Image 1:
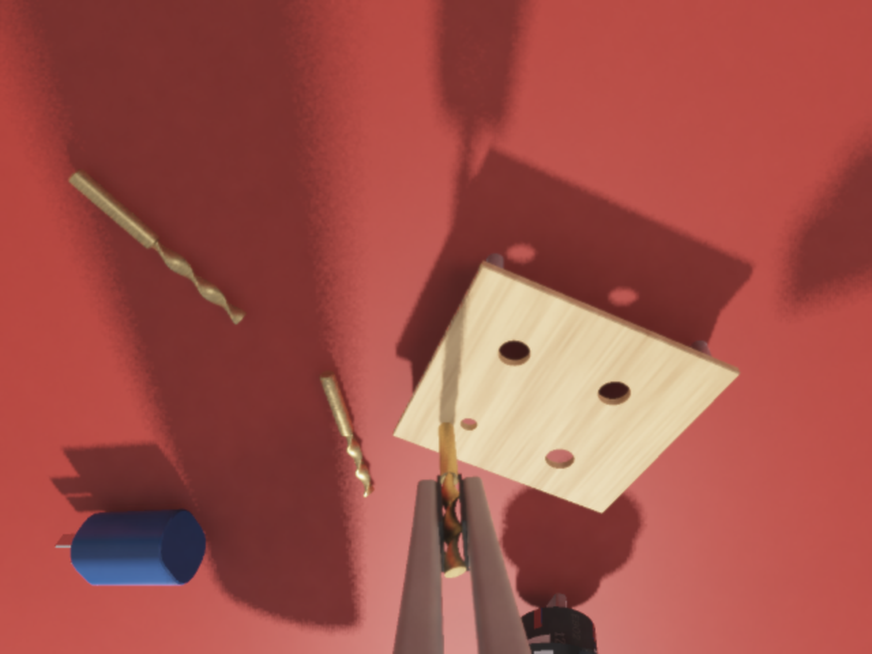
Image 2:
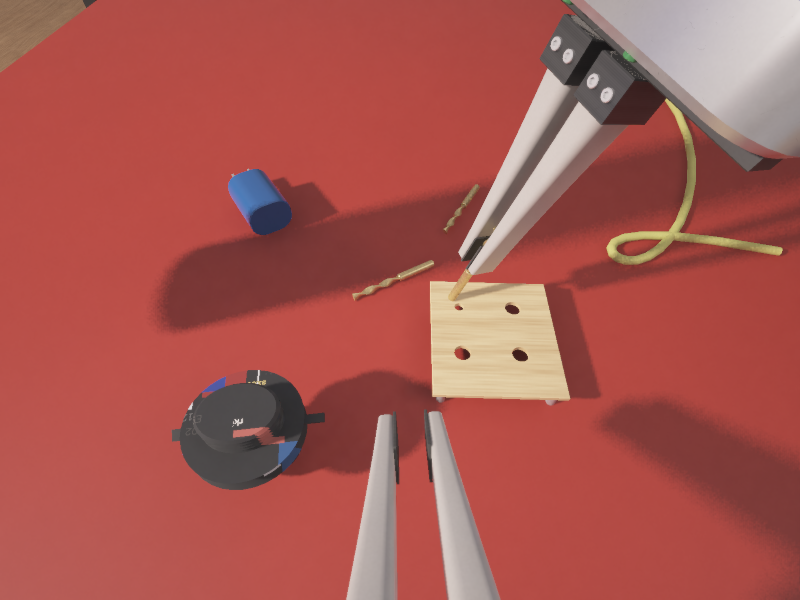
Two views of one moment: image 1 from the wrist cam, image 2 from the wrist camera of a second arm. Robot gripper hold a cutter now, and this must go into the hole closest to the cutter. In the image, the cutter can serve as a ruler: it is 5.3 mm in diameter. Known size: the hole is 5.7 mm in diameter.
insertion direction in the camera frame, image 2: [-0.01, 0.62, 0.78]
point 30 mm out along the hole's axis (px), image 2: (465, 274)
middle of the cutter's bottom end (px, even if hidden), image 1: (446, 428)

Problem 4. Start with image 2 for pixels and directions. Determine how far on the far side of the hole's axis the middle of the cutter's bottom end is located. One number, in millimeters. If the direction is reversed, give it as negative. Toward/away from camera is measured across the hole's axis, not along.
5

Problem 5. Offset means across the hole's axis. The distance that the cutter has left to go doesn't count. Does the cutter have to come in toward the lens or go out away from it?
in
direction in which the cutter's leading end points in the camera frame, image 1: [-0.02, -0.37, 0.93]
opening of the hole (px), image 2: (459, 306)
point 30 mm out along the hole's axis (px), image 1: (460, 500)
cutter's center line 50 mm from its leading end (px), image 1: (453, 535)
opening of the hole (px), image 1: (468, 424)
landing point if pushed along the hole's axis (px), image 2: (451, 298)
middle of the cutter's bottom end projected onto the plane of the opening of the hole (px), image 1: (446, 426)
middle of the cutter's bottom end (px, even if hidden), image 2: (451, 298)
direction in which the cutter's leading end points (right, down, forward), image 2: [-0.29, 0.56, 0.77]
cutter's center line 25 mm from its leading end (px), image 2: (468, 273)
